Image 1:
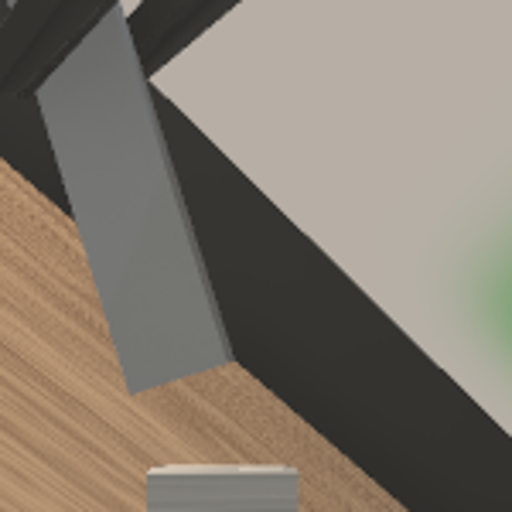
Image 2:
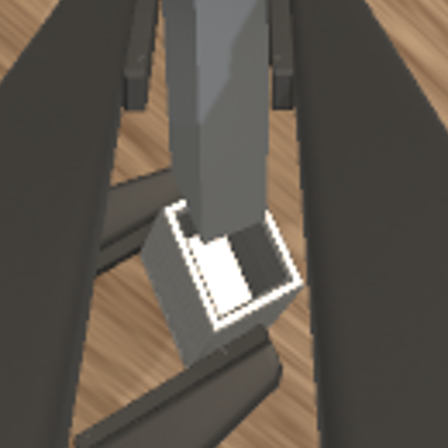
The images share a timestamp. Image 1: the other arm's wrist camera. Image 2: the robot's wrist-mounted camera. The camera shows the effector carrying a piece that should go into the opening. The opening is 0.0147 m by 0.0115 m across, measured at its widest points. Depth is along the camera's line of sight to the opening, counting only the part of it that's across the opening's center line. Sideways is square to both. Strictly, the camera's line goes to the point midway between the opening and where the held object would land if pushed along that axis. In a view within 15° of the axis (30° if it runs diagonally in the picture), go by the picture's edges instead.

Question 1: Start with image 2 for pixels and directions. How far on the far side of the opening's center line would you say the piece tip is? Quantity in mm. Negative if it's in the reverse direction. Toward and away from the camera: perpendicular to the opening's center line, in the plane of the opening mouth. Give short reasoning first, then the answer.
Image 2: tip at (217, 192), opening at (233, 245)
Image 1: tip at (184, 377), opening at (224, 467)
Let g be the gap along the axis, d the offset away from image 2's camera, and s the offset to the right in image 2
s ≈ -5.8 mm
In image 2 it looks 4.2 mm out along the axis: 0.34 g + 0.94 d + 0.04 s = 4.2
In image 1 it looks 11.3 mm out along the axis: 1.0 g + 0.02 d + 0.01 s = 11.3
Solving: g = 11.3 mm, d = 0.6 mm
Answer: 0.6
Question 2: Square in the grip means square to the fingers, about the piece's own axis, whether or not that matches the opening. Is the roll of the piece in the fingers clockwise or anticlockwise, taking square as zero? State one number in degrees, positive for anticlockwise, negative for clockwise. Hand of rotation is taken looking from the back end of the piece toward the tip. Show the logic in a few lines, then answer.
Across its tip, its midline runs from (186, 205) to (248, 180)
Square in the fingers, that would run from (184, 193) to (251, 192)
So it's rolled about 23° anticlockwise
Answer: 23
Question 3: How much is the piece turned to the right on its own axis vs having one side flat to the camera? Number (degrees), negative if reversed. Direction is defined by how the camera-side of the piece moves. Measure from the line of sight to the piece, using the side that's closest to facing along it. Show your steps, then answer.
Across its tip, its midline runs from (186, 205) to (248, 180)
Square to the camera, that would run from (184, 194) to (251, 191)
So it's rolled about 21° to the right
Answer: 21
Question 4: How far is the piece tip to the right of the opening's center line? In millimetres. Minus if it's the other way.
-5.8
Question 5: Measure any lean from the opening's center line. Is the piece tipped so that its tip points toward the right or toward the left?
Its tip points toward the right.
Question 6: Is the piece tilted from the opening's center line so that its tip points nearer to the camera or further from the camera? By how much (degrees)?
nearer, 6 deg
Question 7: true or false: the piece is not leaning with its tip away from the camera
true
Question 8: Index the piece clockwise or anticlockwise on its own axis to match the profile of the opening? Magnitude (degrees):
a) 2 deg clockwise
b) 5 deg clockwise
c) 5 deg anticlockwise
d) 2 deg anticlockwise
c
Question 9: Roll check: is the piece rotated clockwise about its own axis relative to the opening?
yes
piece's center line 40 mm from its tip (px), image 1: (92, 85)
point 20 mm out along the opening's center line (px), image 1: (225, 312)
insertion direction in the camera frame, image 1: [0.00, 0.99, -0.17]
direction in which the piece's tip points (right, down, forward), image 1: [0.31, 0.95, -0.09]
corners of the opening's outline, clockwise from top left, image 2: (178, 214), (244, 182), (289, 277), (220, 314)
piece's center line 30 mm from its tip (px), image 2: (215, 54)
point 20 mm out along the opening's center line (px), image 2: (262, 200)
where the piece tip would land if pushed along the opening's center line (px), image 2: (203, 218)
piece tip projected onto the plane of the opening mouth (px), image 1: (182, 467)
